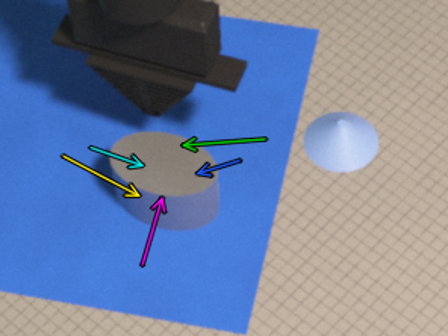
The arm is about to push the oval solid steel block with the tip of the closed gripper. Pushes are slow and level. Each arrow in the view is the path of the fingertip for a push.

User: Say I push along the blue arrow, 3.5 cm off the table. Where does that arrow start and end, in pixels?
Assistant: From (240, 160) to (197, 173)

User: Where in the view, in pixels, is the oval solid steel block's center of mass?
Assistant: (165, 181)

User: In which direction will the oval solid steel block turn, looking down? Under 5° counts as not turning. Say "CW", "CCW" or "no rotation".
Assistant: CW
